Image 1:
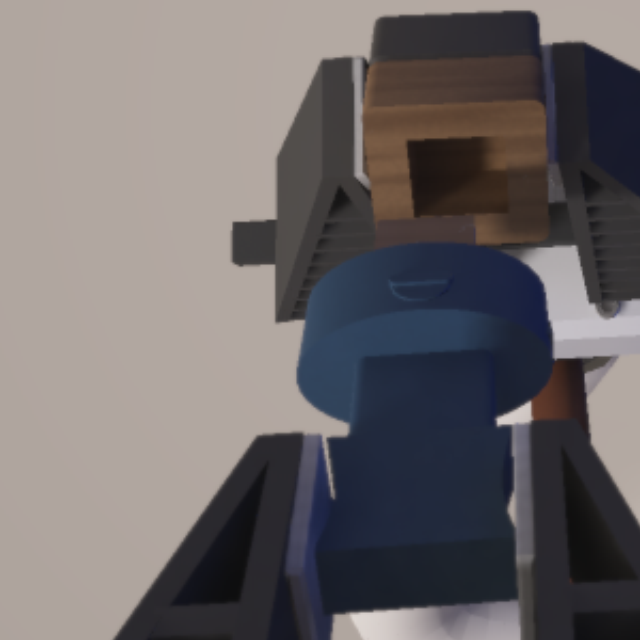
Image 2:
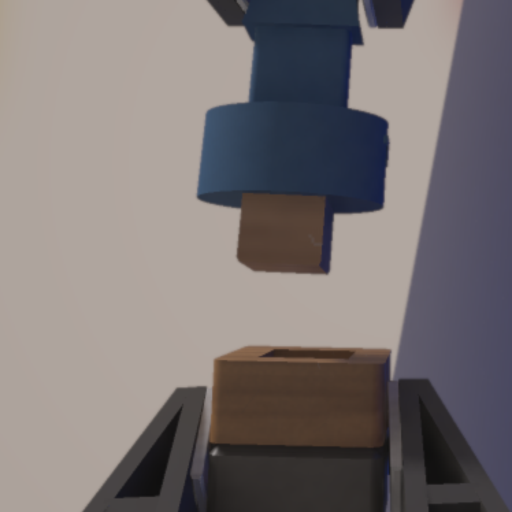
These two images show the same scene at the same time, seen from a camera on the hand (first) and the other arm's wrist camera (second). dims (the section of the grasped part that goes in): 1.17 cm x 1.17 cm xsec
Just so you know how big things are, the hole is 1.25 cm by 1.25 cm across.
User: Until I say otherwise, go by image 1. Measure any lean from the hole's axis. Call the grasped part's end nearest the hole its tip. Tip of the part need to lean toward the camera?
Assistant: Yes
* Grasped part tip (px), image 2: (285, 268)
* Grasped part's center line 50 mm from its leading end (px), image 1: (419, 569)
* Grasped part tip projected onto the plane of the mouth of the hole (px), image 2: (281, 355)

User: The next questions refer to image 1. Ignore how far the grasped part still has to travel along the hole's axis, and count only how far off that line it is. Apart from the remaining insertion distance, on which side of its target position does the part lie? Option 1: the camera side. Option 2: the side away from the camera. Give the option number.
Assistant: 2
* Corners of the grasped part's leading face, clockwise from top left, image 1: (379, 220), (472, 214), (476, 290), (387, 296)
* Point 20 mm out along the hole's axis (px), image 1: (456, 280)
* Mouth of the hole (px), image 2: (309, 353)
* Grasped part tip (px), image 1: (429, 256)
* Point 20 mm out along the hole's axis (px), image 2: (314, 215)
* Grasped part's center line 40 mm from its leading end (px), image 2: (306, 11)
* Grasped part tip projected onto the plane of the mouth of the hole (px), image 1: (432, 195)
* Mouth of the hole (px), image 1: (458, 177)

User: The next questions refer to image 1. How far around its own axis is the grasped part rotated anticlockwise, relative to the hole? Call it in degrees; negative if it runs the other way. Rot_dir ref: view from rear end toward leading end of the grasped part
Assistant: -0.2
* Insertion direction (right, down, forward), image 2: [-0.02, 0.99, -0.13]

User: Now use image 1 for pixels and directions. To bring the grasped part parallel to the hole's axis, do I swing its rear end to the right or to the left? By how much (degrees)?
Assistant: Left, 0.7 degrees
